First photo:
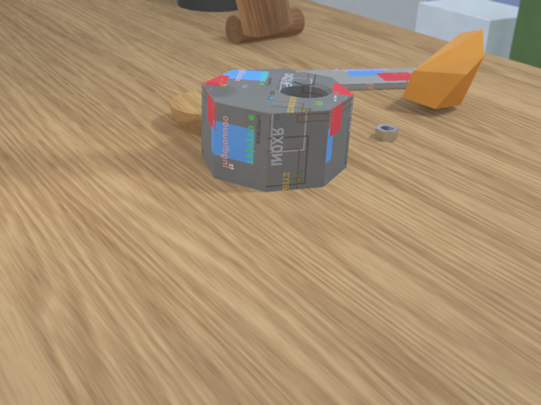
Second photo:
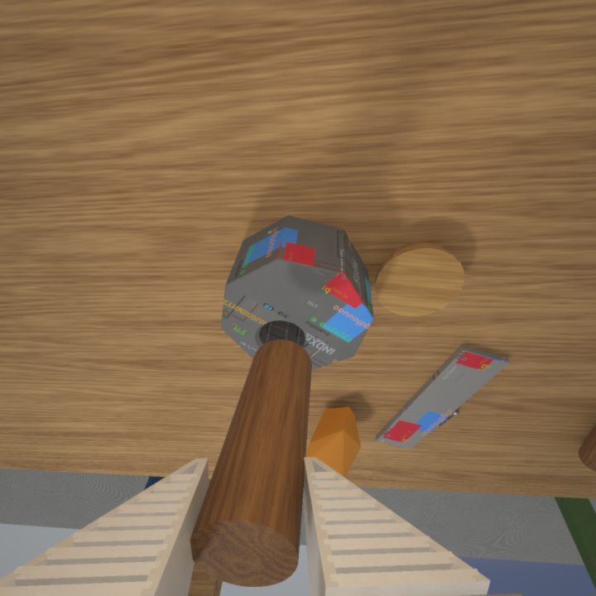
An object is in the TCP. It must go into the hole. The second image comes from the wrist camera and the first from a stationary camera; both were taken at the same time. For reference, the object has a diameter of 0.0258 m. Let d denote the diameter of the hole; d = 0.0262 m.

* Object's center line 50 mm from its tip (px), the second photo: (262, 461)
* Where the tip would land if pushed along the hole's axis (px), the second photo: (290, 312)
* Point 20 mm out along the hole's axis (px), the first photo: (306, 52)
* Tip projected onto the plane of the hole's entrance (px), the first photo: (265, 91)
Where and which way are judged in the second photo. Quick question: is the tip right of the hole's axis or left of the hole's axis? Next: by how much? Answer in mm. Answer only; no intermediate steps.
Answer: Right, 2 mm
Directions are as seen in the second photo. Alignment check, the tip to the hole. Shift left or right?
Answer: Left
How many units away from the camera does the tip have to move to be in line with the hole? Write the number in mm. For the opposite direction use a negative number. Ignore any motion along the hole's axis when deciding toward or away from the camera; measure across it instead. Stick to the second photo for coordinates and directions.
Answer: 22
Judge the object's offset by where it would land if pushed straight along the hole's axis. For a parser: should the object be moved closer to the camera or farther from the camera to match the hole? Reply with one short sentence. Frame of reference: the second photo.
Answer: It should be moved farther from the camera.
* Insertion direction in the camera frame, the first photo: [-0.04, 0.90, 0.44]
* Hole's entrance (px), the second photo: (281, 339)
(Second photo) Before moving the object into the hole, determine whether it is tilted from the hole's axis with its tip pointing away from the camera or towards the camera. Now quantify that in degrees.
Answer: Away, 16 degrees
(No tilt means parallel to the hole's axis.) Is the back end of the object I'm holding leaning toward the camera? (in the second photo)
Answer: Yes.
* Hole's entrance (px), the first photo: (304, 89)
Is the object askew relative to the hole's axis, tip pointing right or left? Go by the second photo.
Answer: Right
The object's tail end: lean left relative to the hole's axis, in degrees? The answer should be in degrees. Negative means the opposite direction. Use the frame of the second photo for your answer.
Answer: 2
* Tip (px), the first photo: (267, 26)
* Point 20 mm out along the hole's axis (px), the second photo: (277, 368)
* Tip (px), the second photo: (282, 365)
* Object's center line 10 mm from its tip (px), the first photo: (263, 7)
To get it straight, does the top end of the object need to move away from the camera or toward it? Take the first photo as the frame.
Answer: Away
